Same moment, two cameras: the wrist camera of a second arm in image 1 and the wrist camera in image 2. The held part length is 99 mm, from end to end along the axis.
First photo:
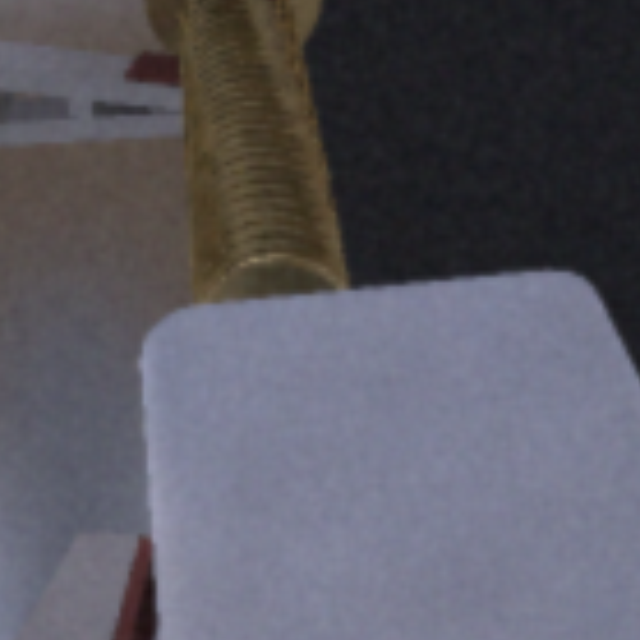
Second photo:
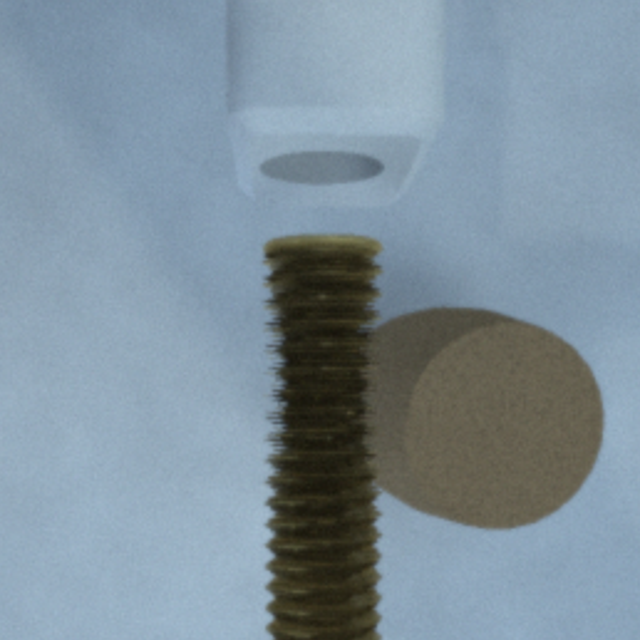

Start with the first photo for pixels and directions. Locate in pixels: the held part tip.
(276, 329)
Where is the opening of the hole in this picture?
(334, 386)
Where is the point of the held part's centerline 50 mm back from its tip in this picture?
(247, 105)
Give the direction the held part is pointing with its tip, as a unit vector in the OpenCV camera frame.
[0.17, 0.44, -0.88]
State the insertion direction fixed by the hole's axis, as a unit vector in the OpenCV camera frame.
[0.20, 0.44, -0.87]
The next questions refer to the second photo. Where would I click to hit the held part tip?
(322, 242)
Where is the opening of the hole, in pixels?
(321, 168)
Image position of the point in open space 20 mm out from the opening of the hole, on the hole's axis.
(321, 323)
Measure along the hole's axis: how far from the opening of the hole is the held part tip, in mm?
10.3 mm
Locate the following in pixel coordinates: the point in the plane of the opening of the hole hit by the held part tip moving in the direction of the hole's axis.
(322, 159)
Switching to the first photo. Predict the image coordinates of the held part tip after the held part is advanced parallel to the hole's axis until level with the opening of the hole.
(288, 391)
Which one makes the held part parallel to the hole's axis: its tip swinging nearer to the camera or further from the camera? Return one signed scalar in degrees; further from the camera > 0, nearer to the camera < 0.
1
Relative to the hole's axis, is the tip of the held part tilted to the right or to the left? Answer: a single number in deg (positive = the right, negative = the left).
-2
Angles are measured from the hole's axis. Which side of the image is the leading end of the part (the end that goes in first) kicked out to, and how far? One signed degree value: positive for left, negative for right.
2°
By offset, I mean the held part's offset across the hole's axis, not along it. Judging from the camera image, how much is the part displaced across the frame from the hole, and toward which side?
4.2 mm toward the left
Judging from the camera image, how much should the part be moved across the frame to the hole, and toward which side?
4.2 mm toward the right
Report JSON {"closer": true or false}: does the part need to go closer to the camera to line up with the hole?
{"closer": false}
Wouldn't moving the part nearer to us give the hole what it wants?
No
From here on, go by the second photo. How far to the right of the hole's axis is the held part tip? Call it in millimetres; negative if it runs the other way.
0.1
